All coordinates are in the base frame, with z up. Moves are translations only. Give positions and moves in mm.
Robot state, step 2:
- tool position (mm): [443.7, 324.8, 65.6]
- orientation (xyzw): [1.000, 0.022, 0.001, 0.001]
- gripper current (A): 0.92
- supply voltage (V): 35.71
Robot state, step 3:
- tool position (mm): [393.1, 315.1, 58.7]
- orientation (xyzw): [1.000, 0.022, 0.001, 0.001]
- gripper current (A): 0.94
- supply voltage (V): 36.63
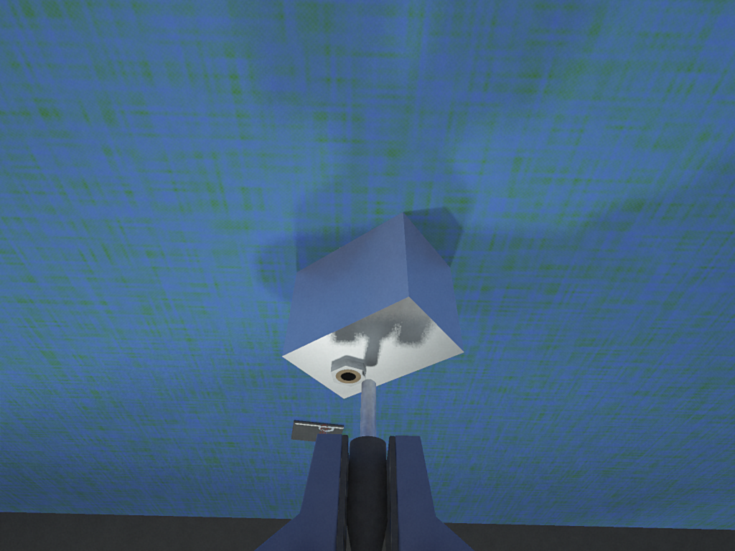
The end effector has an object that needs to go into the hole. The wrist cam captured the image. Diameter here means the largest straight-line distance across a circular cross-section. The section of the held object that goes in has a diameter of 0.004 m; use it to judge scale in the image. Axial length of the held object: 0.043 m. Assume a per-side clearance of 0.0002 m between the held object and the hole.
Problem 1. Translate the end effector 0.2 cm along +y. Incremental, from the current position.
[0.0, 2.0, 0.0]
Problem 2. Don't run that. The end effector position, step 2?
[443.7, 324.8, 65.6]
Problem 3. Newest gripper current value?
0.94 A
